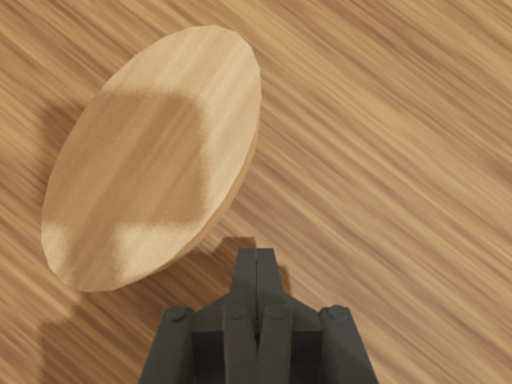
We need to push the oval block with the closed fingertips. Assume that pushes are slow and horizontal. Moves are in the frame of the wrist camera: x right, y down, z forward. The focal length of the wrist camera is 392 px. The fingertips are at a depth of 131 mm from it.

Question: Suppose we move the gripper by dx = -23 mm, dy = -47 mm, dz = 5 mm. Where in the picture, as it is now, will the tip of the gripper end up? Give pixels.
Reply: (190, 135)

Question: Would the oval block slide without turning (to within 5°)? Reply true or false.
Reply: false

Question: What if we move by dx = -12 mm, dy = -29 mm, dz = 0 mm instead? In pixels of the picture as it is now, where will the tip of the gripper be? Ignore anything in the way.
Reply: (221, 189)

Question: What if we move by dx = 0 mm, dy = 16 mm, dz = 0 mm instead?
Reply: (255, 322)
